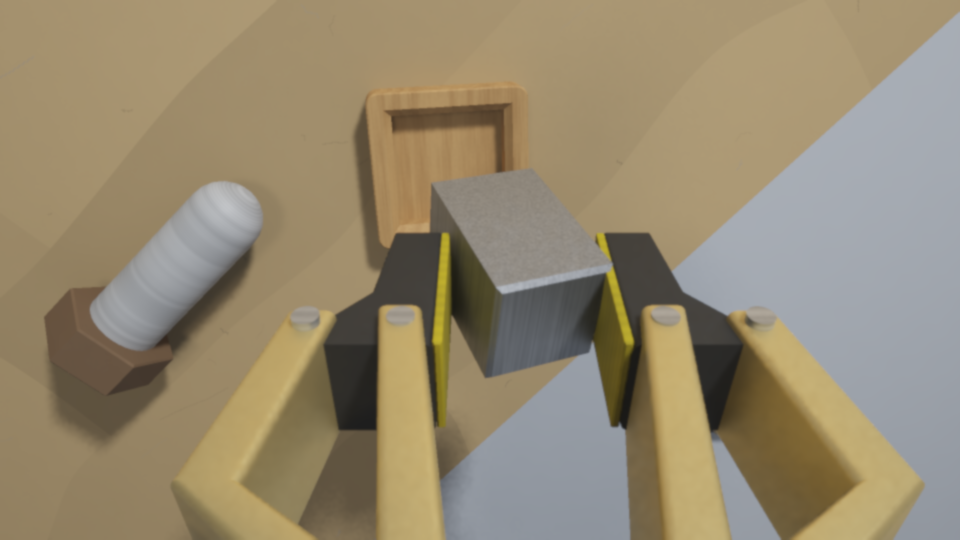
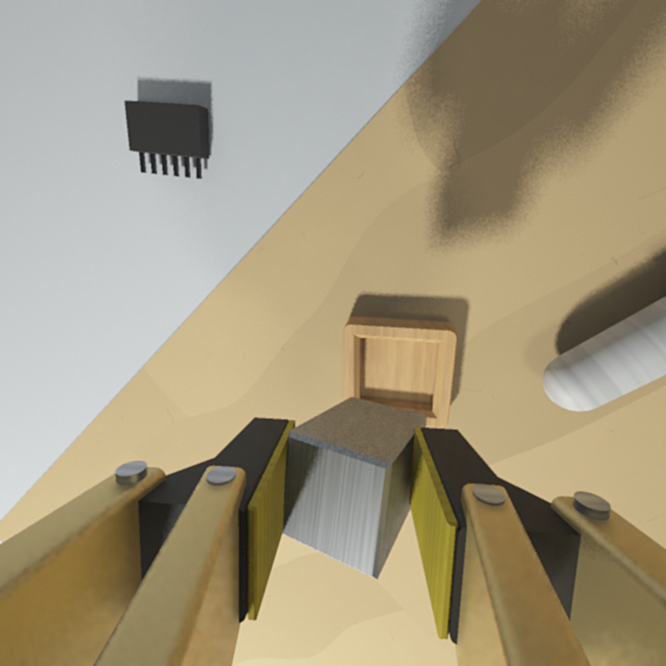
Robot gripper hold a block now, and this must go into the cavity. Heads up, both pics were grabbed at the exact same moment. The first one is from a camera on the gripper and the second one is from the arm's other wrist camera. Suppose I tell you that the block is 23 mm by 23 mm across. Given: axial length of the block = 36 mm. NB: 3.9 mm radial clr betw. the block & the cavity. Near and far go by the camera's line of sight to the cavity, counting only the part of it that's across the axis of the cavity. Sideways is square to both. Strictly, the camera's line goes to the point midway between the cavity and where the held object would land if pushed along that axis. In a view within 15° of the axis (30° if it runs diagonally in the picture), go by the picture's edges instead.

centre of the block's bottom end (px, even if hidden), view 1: (477, 217)
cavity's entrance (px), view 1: (451, 170)
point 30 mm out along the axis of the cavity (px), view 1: (466, 201)
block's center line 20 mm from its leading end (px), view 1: (513, 272)
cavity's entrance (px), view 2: (396, 377)
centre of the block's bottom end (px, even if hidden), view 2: (383, 442)
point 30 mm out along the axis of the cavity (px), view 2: (390, 421)
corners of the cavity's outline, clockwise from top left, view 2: (358, 339), (438, 345), (432, 414), (358, 405)
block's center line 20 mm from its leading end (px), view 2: (358, 470)
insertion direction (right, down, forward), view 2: [0.23, -0.33, 0.92]
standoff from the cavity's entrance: 41 mm
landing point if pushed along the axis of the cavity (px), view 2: (393, 375)
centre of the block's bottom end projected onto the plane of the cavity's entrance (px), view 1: (455, 171)
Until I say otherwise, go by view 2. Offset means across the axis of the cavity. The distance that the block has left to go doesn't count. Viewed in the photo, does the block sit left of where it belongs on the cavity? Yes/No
Yes
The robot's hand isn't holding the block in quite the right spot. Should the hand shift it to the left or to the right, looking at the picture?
It should shift it to the right.
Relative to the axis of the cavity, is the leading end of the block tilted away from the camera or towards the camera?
away
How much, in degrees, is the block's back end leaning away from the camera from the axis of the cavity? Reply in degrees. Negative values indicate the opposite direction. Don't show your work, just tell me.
-17
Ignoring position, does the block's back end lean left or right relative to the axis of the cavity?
left
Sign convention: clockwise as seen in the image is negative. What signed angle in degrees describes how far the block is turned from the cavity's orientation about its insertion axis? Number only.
-2
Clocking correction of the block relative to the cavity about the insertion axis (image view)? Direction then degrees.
CCW 2 deg
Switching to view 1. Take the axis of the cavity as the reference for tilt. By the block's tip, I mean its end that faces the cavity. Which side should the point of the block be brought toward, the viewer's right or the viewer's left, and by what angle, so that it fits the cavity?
The viewer's right, 6°
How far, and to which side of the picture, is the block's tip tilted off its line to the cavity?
6° to the left
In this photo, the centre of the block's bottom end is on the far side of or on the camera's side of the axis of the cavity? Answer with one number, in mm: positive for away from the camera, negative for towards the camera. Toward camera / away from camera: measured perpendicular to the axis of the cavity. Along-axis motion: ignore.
1
